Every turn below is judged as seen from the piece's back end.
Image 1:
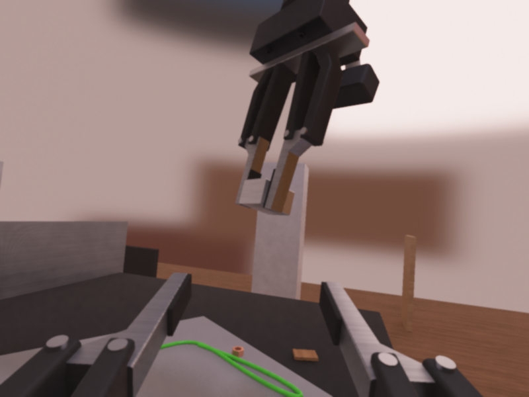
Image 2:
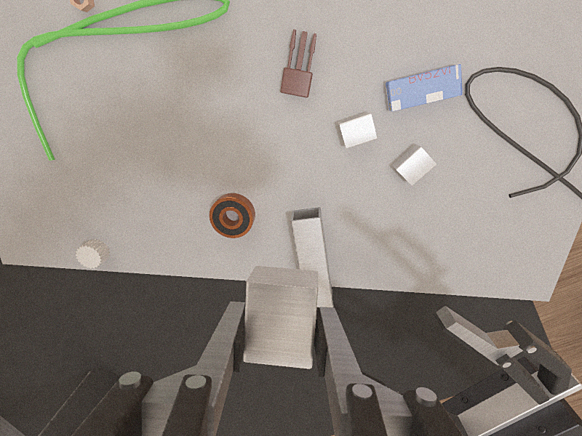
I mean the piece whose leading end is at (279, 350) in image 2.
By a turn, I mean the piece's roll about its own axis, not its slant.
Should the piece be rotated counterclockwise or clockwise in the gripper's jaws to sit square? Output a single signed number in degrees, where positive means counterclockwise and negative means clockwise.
+5
